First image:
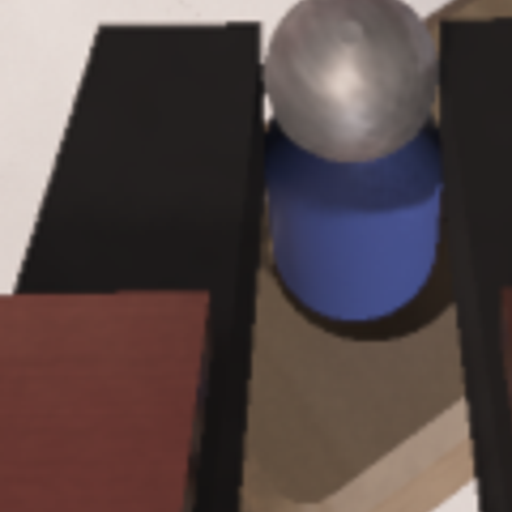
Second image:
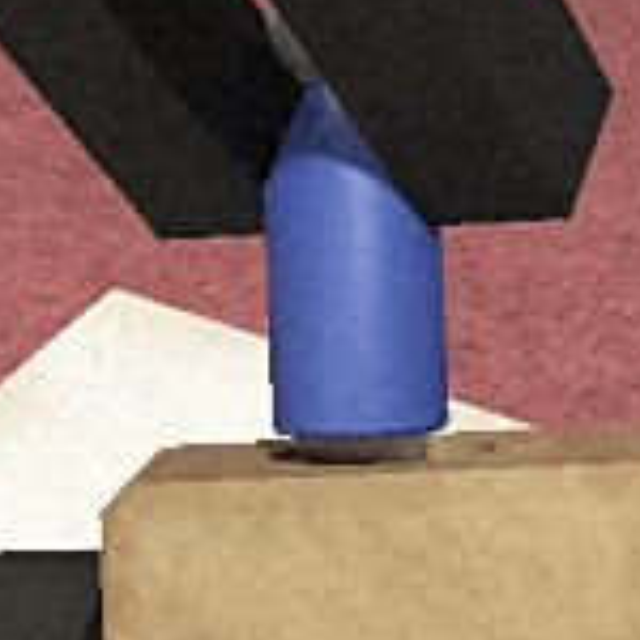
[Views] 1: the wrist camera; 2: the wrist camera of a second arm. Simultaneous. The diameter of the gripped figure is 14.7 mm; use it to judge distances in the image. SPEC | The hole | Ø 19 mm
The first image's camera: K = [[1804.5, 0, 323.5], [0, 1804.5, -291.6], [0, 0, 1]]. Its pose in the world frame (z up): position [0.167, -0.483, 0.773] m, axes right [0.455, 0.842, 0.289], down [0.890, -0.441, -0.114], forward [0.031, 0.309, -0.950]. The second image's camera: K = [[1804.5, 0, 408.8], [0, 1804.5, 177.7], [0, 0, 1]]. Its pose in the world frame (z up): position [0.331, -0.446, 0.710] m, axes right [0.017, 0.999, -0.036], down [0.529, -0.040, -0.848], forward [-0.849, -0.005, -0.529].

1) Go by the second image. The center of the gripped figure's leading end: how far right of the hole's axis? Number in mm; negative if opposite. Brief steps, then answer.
Leading end at [360, 430], hole at [382, 450]
Gap along the axis ≈ 1.7 mm
Pushed straight in, it lands at [361, 451]
Its miss has a component of 20.7 px left
Scale that way ≈ 12.12 px/mm
Offset = 20.7 / 12.12 = 1.7 mm
So: -1.7
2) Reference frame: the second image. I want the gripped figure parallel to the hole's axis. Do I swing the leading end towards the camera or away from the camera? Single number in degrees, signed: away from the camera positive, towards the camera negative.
0
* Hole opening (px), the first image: [370, 237]
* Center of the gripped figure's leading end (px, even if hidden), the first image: [354, 240]
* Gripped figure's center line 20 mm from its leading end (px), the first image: [352, 150]
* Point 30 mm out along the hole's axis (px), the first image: [370, 97]
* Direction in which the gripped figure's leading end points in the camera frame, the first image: [0.02, 0.60, 0.80]
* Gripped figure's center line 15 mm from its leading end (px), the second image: [354, 249]
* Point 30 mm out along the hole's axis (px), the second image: [368, 89]
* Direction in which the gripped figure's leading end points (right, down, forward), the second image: [0.04, 1.00, -0.05]
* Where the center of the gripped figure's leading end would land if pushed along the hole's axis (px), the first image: [354, 247]
